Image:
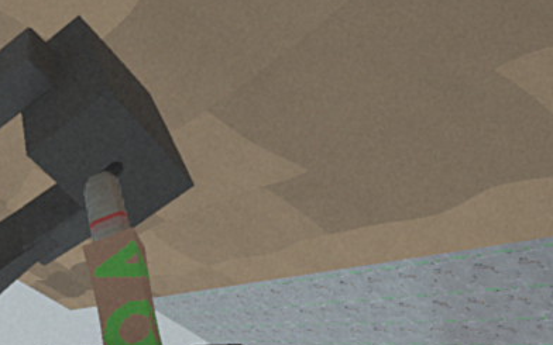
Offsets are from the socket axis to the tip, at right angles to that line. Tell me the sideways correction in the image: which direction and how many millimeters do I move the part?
Right, 2.1 mm

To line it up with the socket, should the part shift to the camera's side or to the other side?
the other side

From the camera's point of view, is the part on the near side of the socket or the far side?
The near side.

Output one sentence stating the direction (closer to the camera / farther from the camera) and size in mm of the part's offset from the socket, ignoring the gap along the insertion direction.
The part is 6.3 mm closer to the camera.

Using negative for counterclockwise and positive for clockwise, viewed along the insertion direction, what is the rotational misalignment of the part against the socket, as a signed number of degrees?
+14°

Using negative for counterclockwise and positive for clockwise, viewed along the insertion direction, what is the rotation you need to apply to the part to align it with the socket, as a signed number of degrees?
-14°

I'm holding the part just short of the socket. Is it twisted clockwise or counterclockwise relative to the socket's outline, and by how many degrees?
Clockwise, 14 degrees.

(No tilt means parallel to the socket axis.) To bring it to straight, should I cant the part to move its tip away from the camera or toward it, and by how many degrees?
Tip away from the camera, 12°

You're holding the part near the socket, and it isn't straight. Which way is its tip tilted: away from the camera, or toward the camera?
toward
